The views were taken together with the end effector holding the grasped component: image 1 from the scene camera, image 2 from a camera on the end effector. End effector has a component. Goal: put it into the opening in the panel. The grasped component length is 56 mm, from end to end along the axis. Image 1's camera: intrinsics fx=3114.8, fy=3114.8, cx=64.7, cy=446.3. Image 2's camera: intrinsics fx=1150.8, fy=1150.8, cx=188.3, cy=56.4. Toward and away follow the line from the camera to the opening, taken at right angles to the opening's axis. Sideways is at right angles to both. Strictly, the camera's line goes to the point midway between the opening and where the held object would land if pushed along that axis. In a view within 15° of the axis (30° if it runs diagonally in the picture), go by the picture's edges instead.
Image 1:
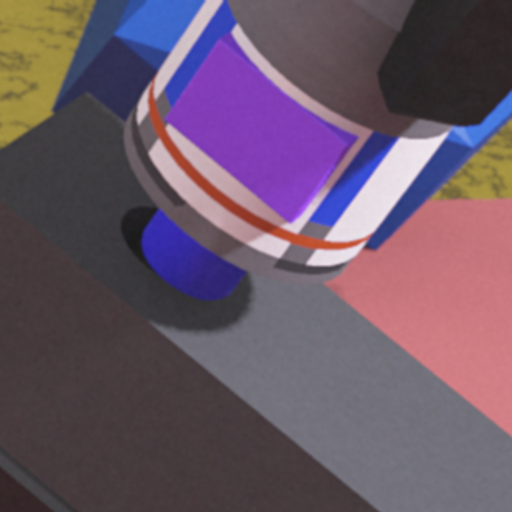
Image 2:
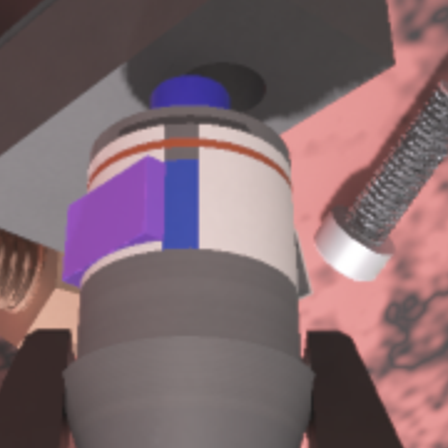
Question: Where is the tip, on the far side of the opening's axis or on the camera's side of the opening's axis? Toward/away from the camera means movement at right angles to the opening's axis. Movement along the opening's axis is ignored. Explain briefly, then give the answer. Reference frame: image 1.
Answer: Image 1: tip at [186, 263], opening at [173, 248]
Image 2: tip at [190, 98], opening at [221, 89]
Let g be the gap along the axis, d the offset away from image 1's camera, and s the offset to the right in image 1
s ≈ 1.4 mm
In image 1 it looks -0.4 mm out along the axis: 0.86 g + 0.51 d = -0.4
In image 2 it looks -3.0 mm across the axis (right is positive): 0.83 d - 0.56 s = -3.0
Solving: g = 1.1 mm, d = -2.7 mm
=> Camera's side
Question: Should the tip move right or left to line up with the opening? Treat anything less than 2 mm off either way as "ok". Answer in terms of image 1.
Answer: ok
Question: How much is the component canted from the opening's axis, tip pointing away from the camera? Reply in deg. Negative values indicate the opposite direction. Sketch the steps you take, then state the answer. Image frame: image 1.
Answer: If it were straight, the component would be seen about 59° from end-on
It's seen about 59° from end-on
Its back end leans 59 - 59 = 0°
=> 0
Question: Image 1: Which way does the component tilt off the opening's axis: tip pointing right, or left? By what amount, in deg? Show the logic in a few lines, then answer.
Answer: Tip at [186, 263]
20 mm back along its center line: [338, 50]
If it were straight, that would be at [335, 49]
The difference has a component of 3.6 px right
At about 15.19 px/mm, that's 3.6 / 15.19 = 0.2 mm
Its back end leans asin(0.2 / 20) = 1° that way, so its tip points left
=> Left, 1 degree
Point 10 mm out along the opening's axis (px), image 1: [244, 144]
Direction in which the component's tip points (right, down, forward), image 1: [-0.48, 0.67, 0.57]
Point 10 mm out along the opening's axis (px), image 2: [223, 179]
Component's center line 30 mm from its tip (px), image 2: [188, 412]
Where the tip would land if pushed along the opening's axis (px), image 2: [190, 88]
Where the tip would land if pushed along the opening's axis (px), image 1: [178, 275]
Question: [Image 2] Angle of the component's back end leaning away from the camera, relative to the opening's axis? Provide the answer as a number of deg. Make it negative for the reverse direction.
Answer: 1
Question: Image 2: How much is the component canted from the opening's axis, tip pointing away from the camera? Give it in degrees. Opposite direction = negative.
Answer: -1
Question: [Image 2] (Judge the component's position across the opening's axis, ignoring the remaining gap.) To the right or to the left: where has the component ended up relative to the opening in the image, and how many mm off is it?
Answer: To the left, 3.0 mm
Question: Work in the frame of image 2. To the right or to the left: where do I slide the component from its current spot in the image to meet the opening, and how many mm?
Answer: To the right, 3.0 mm
